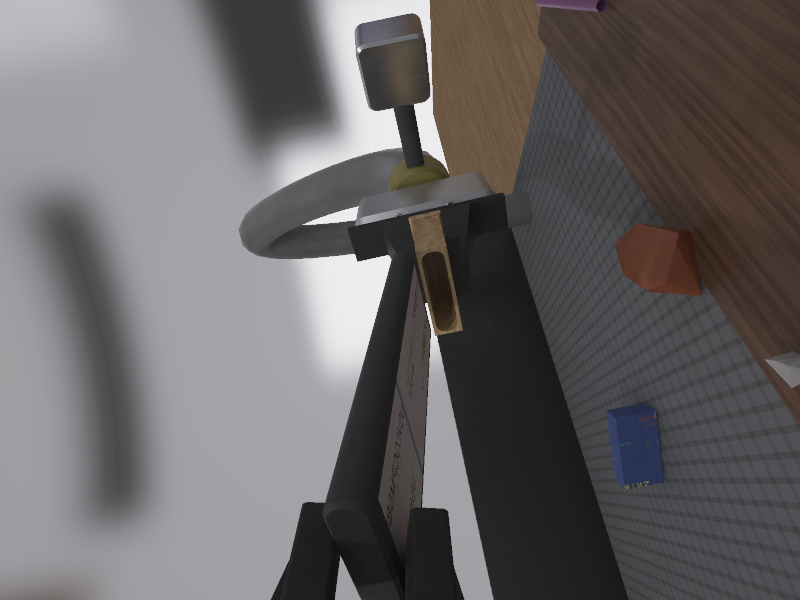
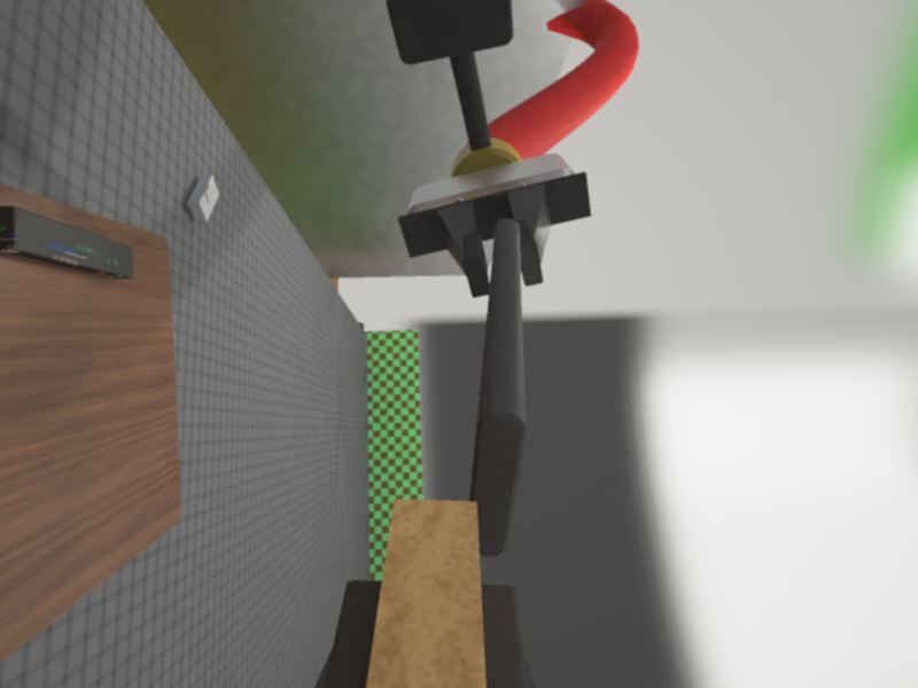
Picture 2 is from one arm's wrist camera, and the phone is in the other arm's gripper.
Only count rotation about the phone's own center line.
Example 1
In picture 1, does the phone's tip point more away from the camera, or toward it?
away
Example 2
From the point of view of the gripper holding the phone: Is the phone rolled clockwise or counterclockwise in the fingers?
counterclockwise
